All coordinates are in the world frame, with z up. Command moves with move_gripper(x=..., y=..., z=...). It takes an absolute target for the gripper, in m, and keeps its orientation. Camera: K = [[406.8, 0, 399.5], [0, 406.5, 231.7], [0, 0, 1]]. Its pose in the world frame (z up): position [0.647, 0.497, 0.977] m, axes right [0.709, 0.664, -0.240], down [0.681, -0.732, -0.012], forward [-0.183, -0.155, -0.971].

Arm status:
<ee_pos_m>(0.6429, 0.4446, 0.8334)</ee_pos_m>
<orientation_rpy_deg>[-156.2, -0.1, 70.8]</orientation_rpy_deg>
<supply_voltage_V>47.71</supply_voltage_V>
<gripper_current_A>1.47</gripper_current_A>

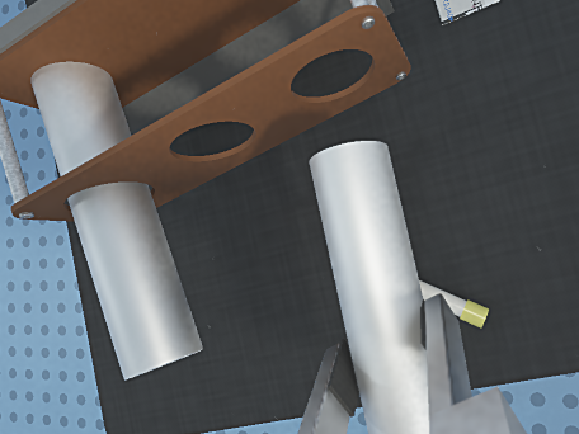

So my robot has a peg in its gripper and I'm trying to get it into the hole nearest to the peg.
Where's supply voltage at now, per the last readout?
47.71 V
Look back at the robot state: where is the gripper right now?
(0.6429, 0.4446, 0.8334)
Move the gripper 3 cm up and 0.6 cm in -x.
move_gripper(x=0.6369, y=0.4446, z=0.8634)
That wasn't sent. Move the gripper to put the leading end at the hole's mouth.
move_gripper(x=0.6185, y=0.4617, z=0.8332)
